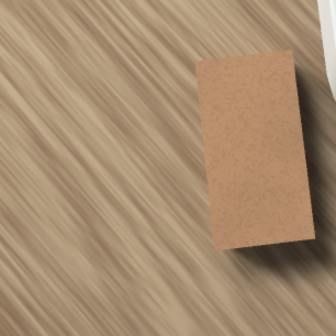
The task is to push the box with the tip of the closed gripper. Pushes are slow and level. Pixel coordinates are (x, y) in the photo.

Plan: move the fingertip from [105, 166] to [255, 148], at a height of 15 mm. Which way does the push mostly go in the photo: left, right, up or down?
right

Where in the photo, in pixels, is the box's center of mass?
[256, 149]

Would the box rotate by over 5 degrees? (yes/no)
no
